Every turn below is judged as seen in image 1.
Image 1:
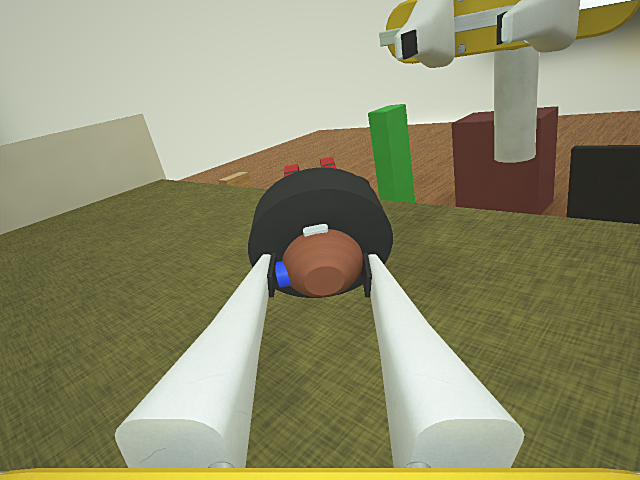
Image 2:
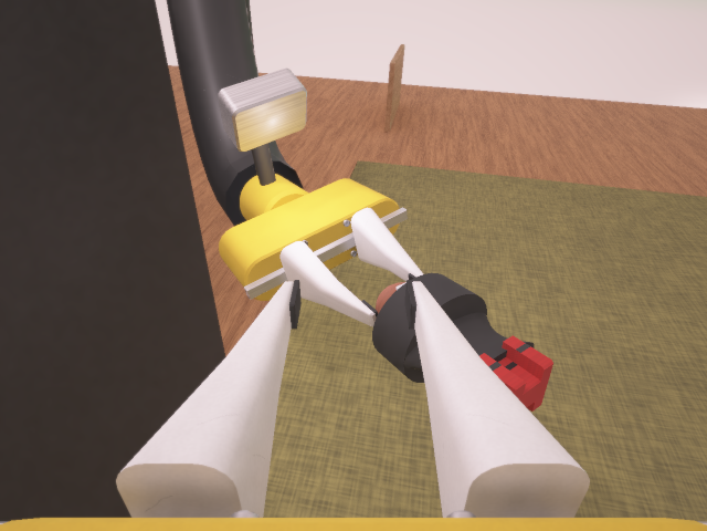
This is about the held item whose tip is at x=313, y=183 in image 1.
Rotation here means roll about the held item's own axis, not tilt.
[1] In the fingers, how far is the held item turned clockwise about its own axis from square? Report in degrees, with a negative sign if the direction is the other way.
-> -11
